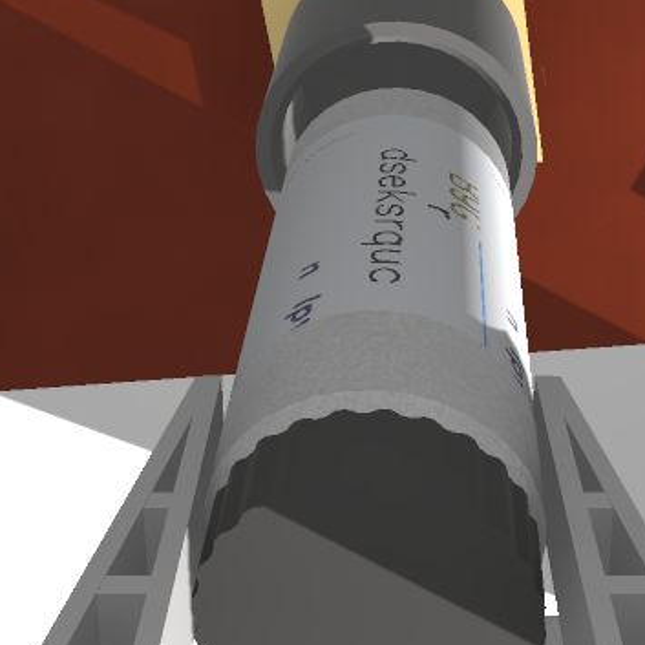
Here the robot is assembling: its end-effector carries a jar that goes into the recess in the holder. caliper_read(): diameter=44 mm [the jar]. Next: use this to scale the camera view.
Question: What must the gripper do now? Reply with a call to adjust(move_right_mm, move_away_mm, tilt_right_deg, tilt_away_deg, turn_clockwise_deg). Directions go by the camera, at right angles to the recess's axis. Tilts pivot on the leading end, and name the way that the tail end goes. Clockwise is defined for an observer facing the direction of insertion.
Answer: adjust(-0.8, -1.2, 0, 0, 0)
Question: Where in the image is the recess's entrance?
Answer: (395, 152)
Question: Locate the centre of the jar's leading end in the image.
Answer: (397, 185)
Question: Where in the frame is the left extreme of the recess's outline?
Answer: (280, 145)
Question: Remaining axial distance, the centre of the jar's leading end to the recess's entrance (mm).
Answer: 11.5 mm
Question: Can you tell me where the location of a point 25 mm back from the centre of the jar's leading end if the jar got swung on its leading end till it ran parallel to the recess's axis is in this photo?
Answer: (393, 252)
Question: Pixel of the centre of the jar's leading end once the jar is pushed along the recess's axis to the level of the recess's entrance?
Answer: (399, 158)
